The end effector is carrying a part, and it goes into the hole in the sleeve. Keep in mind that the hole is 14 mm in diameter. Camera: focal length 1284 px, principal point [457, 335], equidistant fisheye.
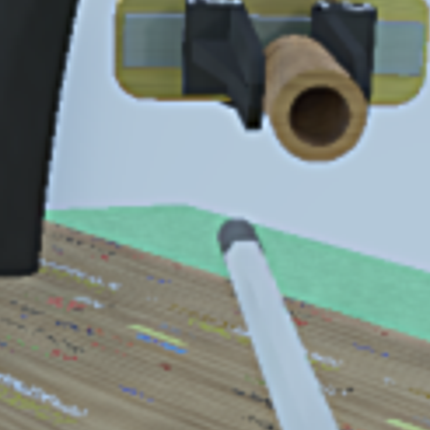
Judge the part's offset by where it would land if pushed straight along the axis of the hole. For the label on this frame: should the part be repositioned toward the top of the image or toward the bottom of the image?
Top
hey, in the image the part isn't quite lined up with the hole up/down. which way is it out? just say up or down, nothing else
down
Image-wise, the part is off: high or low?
Low
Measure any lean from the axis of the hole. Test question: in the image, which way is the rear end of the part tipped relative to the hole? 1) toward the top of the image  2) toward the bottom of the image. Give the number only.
2
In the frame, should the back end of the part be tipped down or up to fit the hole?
up
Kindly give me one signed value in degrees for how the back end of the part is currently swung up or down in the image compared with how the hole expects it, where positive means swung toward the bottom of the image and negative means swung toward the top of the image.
+2.9°
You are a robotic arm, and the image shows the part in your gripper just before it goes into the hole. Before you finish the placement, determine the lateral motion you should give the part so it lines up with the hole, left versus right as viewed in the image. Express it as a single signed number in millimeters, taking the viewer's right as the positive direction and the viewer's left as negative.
+20 mm
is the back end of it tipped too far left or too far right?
right
